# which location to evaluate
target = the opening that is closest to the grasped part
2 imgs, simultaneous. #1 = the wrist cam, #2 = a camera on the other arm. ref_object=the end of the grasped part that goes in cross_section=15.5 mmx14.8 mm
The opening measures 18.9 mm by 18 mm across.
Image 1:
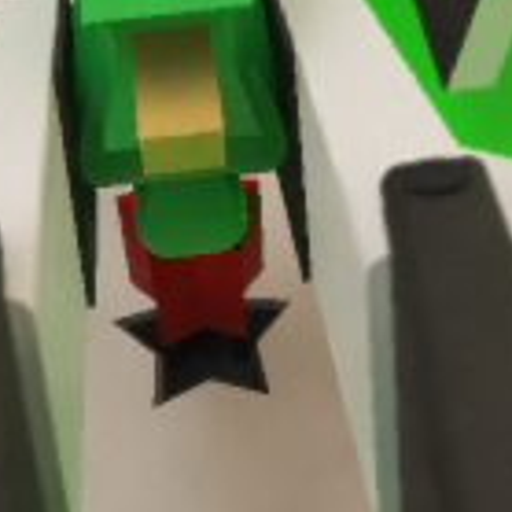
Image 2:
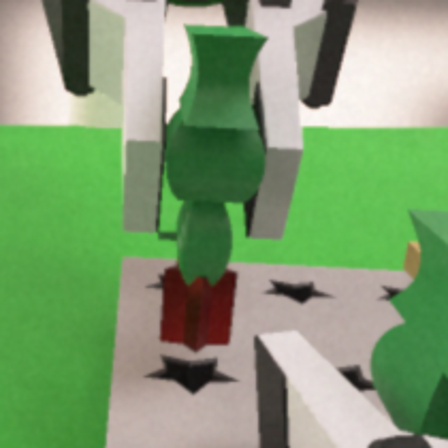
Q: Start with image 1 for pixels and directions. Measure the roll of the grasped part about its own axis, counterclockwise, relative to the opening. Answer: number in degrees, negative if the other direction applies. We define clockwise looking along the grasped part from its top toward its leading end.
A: 0
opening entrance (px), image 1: (204,335)
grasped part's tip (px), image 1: (199,296)
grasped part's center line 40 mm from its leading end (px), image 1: (172,53)
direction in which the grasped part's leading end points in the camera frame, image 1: [0.07, 0.69, 0.72]
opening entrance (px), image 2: (190,372)
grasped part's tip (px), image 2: (193,339)
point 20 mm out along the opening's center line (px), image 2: (198,288)
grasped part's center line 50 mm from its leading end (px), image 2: (215,101)
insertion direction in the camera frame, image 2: [-0.05, 0.89, 0.45]
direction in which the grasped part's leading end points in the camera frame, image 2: [-0.05, 0.89, 0.45]
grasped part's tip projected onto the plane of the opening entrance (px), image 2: (190,372)
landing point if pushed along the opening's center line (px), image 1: (204,335)
